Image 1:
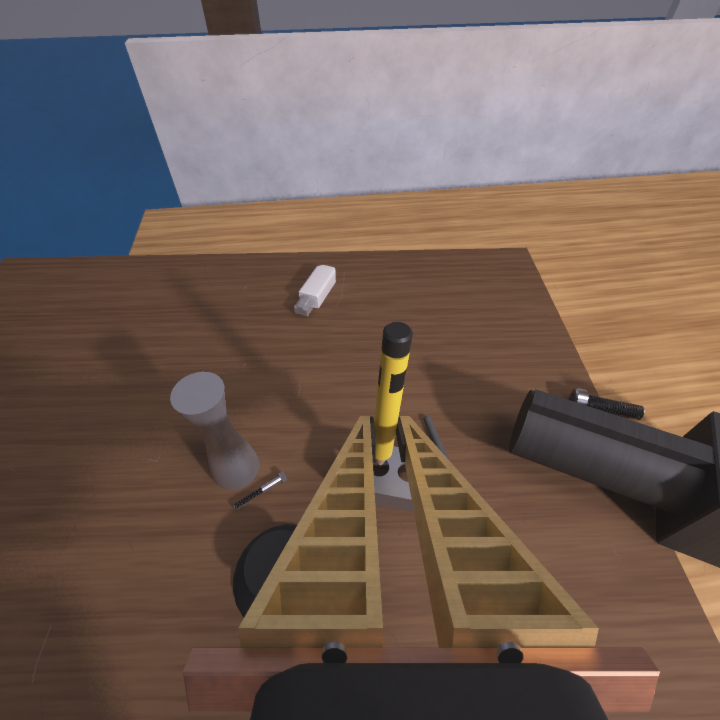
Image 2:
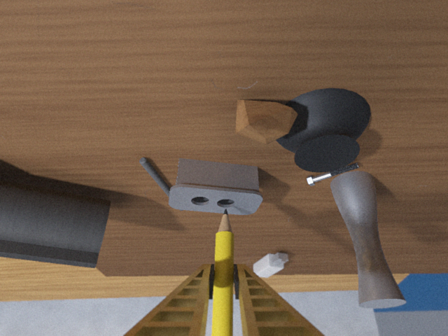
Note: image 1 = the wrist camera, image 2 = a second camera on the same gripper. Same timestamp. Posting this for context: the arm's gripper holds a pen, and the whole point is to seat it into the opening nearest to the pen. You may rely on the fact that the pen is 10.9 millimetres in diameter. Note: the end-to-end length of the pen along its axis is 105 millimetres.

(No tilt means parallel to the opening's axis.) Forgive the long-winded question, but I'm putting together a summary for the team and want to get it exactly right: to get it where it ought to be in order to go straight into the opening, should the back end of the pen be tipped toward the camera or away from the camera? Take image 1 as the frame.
Toward

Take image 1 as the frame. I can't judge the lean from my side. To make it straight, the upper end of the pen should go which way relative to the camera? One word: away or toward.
toward

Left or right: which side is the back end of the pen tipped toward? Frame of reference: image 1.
Right

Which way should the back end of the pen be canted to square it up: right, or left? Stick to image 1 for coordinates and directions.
It should be canted left.

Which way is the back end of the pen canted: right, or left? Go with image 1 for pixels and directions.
It's canted right.

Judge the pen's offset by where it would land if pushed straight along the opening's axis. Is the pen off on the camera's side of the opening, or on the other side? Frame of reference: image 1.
the camera's side

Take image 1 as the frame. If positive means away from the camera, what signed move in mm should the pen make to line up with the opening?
+1.9 mm
